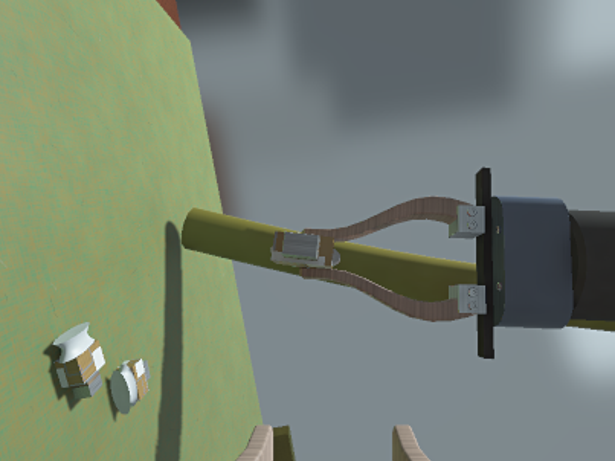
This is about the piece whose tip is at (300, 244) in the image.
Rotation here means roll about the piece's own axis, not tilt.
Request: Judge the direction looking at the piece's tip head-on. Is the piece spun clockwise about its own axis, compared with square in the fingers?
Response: Yes

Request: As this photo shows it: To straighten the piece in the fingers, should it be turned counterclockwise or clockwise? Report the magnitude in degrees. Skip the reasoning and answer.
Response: Counterclockwise, 4°
